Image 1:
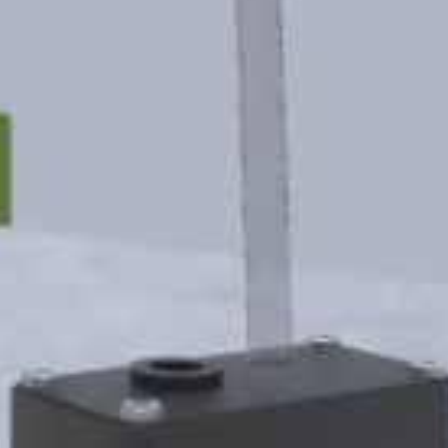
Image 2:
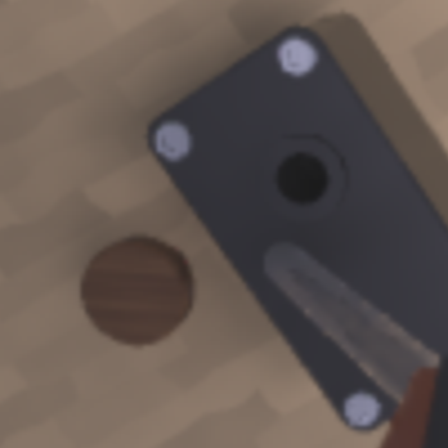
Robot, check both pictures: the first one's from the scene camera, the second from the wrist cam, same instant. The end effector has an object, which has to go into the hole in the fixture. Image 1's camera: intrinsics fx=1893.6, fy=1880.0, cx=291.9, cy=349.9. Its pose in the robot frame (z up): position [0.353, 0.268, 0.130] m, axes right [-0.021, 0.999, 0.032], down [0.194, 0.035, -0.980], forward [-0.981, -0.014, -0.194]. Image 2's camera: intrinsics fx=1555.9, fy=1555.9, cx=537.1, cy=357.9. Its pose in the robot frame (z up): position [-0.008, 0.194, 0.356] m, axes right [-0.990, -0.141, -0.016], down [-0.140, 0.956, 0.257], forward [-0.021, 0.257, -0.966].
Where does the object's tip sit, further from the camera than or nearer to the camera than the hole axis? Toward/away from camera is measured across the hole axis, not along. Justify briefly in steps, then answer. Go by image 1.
Image 1: tip at (270, 362), hole at (176, 366)
Image 2: tip at (284, 263), hole at (302, 178)
Let g be the gap along the axis, d the offset away from image 1's camera, and s the offset to the right in image 1
s ≈ 16.2 mm
In image 1 it looks 1.0 mm out along the axis: 0.98 g + 0.2 d - 0.01 s = 1.0
In image 2 it looks 9.5 mm across the axis (down is positive): 0.72 d + 0.69 s = 9.5
Solving: g = 1.7 mm, d = -2.3 mm
Answer: Nearer
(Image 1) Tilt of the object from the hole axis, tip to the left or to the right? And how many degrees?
3° right
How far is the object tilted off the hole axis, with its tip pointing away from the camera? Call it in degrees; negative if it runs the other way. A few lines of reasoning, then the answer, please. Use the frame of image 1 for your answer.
If it were straight, the object would be seen about 78° from end-on
It's seen about 99° from end-on
Its tail end leans 99 - 78 = 21° further from the camera, so its tip points nearer to the camera
Answer: -21
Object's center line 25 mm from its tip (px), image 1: (266, 220)
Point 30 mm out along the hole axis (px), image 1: (179, 193)
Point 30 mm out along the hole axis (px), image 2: (273, 204)
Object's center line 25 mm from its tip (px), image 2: (310, 286)
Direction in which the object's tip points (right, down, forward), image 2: [-0.34, -0.22, 0.92]
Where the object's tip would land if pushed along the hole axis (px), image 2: (285, 261)
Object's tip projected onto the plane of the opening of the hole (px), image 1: (270, 371)
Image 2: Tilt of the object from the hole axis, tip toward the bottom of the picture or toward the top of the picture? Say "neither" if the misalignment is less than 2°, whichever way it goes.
neither
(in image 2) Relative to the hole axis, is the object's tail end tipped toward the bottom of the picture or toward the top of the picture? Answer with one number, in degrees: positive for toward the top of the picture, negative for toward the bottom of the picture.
1
